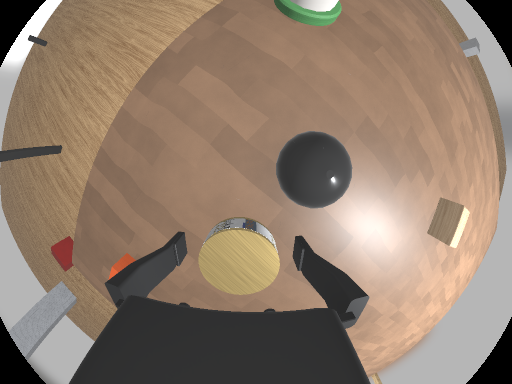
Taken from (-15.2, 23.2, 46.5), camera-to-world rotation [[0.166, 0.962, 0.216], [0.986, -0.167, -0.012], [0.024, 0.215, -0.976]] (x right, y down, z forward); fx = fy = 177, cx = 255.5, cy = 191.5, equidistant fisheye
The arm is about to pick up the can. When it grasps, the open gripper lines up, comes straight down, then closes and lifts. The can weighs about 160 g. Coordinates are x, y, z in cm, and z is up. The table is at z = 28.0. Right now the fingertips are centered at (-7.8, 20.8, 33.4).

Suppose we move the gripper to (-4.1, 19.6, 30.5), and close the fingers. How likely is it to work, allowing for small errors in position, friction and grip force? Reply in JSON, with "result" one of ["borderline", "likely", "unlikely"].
{"result": "likely"}
